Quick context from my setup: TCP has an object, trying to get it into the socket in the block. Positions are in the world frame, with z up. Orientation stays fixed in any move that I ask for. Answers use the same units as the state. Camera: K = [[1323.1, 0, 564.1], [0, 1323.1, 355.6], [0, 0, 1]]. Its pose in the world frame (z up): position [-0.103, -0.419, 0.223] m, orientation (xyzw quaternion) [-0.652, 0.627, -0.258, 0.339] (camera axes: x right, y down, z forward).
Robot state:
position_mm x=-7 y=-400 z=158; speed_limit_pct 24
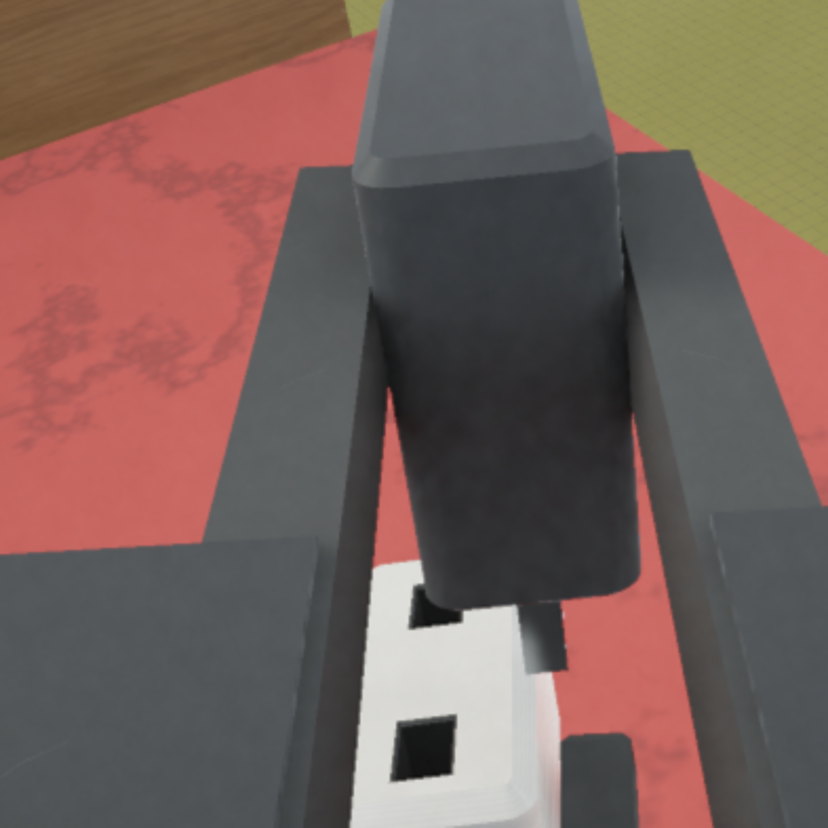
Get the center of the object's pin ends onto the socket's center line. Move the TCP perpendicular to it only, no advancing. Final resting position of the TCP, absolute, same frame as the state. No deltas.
x=-15 y=-389 z=159
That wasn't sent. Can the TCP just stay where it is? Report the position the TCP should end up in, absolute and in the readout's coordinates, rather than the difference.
x=-7 y=-400 z=158
